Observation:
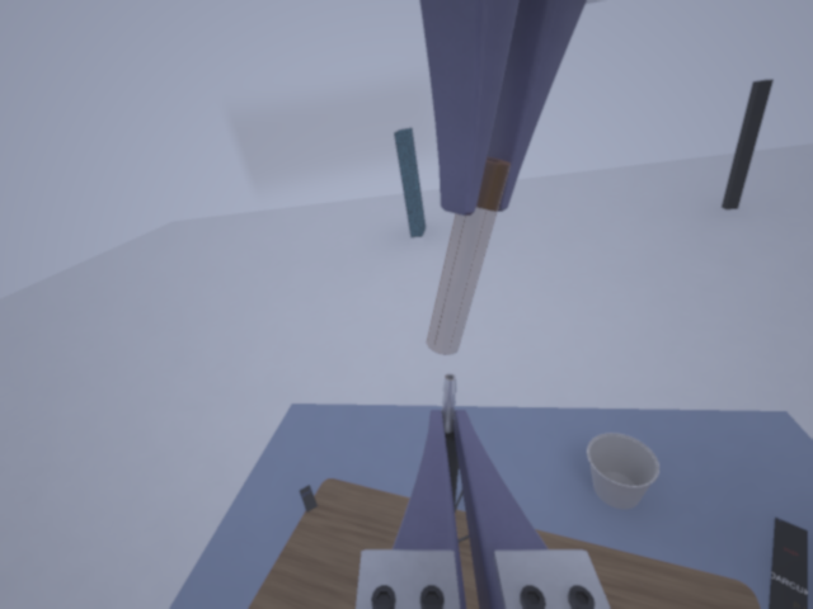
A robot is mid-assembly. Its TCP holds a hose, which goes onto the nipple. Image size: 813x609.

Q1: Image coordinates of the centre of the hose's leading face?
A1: (442,345)
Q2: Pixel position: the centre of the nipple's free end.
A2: (450,377)
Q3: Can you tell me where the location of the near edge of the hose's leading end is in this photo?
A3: (441,355)
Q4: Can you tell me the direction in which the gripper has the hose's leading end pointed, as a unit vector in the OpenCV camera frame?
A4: [-0.16, 0.86, 0.49]
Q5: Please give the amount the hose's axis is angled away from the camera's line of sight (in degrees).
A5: 56 degrees
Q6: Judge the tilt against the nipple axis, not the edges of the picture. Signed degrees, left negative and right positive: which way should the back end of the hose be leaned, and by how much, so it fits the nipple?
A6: -9°
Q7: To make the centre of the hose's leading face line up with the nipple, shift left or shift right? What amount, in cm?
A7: right, 0.29 cm
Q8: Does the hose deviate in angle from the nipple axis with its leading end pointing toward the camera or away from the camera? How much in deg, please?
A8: away, 1 degree
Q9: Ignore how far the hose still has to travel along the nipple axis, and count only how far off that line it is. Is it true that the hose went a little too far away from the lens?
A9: Yes
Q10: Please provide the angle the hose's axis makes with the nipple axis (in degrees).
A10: 9 degrees
